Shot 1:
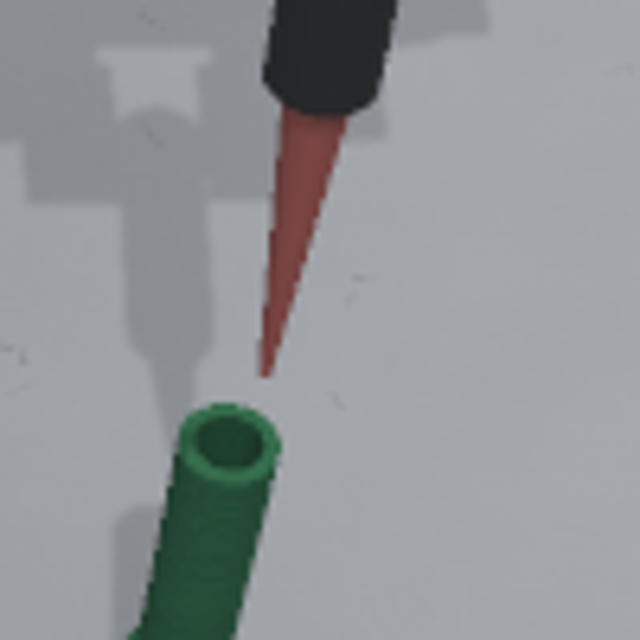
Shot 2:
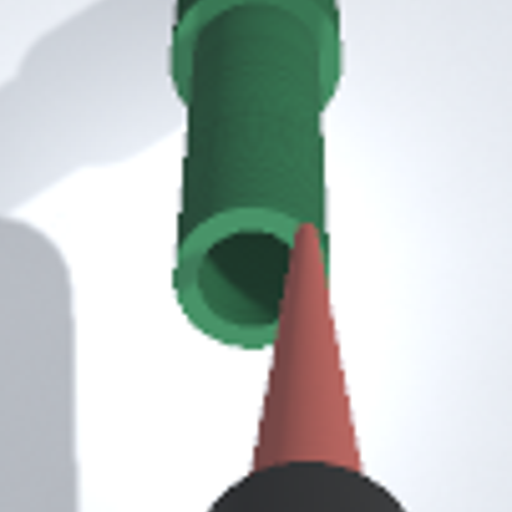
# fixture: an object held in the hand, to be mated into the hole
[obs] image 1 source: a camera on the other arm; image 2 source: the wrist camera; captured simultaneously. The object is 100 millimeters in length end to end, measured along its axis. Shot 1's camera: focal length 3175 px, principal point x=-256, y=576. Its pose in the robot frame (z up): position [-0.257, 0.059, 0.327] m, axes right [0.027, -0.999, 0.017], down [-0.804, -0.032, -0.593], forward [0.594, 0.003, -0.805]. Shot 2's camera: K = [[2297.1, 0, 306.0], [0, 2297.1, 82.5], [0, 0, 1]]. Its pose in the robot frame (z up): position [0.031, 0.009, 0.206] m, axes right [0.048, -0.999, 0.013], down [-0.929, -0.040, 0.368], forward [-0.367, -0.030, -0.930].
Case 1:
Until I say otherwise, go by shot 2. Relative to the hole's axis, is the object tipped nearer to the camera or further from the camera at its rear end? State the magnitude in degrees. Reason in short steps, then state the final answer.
Tip at x=306, y=232
30 mm back along its center line: x=306, y=444
If it were straight, that would be at x=313, y=465
The difference has a component of 20.4 px nearer to the camera
At about 15.75 px/mm, that's 20.4 / 15.75 = 1.3 mm
Its rear end leans asin(1.3 / 30) = 2° that way, so its tip points further from the camera
=> 2 deg nearer

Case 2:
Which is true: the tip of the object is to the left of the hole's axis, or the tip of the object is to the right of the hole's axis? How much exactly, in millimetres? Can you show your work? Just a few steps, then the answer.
Tip at x=306, y=232, hole at x=251, y=279
Gap along the axis ≈ 4.7 mm
Pushed straight in, it lands at x=305, y=203
Its miss has a component of 54.1 px to the right
Scale that way ≈ 14.32 px/mm
Offset = 54.1 / 14.32 = 3.8 mm
=> 3.8 mm right

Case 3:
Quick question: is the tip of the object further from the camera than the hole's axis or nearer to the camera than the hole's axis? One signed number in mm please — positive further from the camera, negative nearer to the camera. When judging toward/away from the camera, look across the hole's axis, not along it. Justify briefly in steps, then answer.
Shot 2: tip at x=306, y=232, hole at x=251, y=279
Shot 1: tip at x=264, y=373, hole at x=229, y=442
Let g be the gap along the axis, d the offset away from shot 2's camera, and s the offset to the right in shot 2
s ≈ 3.8 mm
In shot 2 it looks -3.2 mm out along the axis: 0.45 g + 0.89 d - 0.02 s = -3.2
In shot 1 it looks 8.1 mm out along the axis: 0.64 g - 0.74 d + 0.21 s = 8.1
Solving: g = 4.6 mm, d = -5.9 mm
=> -5.9
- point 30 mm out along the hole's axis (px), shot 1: x=271, y=255
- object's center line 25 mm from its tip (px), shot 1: x=296, y=206
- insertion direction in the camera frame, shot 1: [-0.02, 0.59, 0.80]
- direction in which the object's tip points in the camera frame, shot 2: [0.00, -0.33, 0.94]
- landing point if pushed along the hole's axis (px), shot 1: x=258, y=401

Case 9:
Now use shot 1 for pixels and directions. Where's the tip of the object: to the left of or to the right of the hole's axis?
right

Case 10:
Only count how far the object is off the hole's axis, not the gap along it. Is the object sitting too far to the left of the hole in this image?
No

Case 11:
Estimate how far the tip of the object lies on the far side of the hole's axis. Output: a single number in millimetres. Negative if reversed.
6.7

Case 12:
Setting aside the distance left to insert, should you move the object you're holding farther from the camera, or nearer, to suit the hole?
Nearer

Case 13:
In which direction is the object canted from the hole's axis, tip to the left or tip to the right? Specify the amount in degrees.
1 deg right
